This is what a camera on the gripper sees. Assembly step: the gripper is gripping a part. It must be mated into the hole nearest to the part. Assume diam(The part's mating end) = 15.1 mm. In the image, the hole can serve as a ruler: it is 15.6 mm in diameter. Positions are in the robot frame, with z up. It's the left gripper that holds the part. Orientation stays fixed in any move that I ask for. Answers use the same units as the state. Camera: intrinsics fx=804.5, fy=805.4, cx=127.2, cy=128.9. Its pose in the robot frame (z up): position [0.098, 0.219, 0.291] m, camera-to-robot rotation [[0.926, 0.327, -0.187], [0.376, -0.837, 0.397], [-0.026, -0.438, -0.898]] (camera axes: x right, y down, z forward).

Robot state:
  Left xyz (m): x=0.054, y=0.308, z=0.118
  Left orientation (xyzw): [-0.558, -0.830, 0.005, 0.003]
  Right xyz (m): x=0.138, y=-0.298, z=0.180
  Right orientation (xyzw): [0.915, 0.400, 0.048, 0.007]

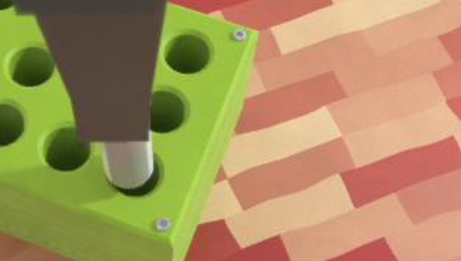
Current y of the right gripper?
-0.298
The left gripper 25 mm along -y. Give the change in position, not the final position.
x=0.000, y=-0.025, z=0.000
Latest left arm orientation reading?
[-0.558, -0.830, 0.005, 0.003]
